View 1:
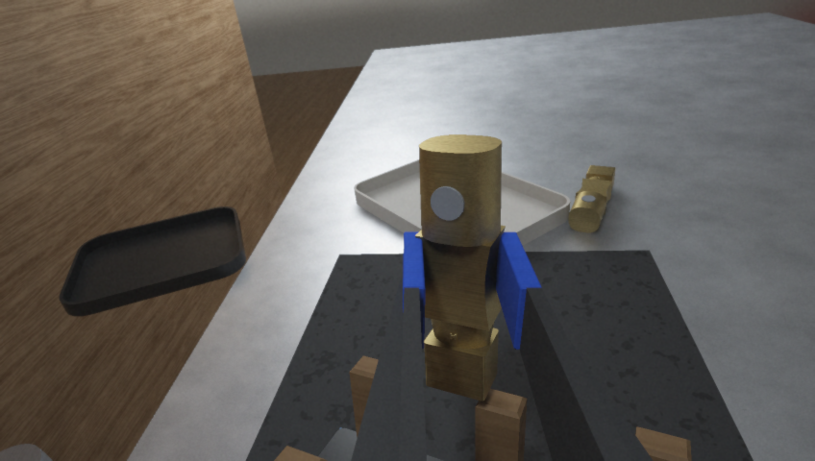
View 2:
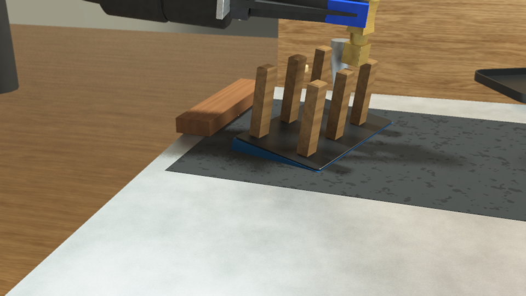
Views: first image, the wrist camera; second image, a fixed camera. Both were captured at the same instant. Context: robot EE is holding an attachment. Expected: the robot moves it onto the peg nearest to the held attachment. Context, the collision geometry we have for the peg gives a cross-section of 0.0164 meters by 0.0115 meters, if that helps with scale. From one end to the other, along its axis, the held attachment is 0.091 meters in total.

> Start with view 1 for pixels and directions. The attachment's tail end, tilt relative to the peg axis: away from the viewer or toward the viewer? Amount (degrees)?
0 degrees

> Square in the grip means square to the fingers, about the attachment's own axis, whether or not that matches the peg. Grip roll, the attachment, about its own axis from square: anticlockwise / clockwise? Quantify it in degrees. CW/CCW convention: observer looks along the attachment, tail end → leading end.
Clockwise, 25 degrees

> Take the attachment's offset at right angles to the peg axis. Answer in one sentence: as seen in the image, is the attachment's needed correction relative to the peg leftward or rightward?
Its needed correction is rightward.

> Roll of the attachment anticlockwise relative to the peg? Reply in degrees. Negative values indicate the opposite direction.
0

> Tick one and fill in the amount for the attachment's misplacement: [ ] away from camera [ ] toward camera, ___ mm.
Away from camera, 4.4 mm
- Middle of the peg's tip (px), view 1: (501, 399)
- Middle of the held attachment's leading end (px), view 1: (462, 378)
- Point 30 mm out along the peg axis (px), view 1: (503, 331)
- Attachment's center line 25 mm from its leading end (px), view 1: (461, 323)
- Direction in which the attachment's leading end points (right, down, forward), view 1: [0.05, 0.92, 0.39]
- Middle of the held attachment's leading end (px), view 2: (354, 62)
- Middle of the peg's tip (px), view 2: (346, 70)
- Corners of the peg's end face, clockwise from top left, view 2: (338, 70), (345, 68), (353, 70), (346, 73)
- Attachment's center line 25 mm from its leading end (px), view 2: (359, 37)
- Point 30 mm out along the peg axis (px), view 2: (351, 39)
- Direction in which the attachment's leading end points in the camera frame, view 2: [-0.12, 0.90, 0.42]
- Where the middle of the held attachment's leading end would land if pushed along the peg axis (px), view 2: (353, 67)
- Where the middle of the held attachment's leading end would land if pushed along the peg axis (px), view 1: (462, 389)

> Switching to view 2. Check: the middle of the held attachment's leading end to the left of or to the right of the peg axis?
Right
